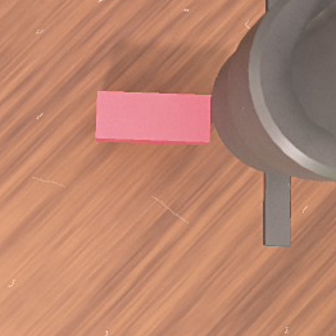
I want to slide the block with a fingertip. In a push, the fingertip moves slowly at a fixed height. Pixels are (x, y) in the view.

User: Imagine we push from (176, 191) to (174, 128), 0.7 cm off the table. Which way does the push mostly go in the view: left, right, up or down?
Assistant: up

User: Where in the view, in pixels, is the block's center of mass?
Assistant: (151, 119)

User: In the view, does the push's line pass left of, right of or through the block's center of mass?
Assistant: Right of it

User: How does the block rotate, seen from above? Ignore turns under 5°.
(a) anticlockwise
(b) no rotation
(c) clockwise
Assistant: a
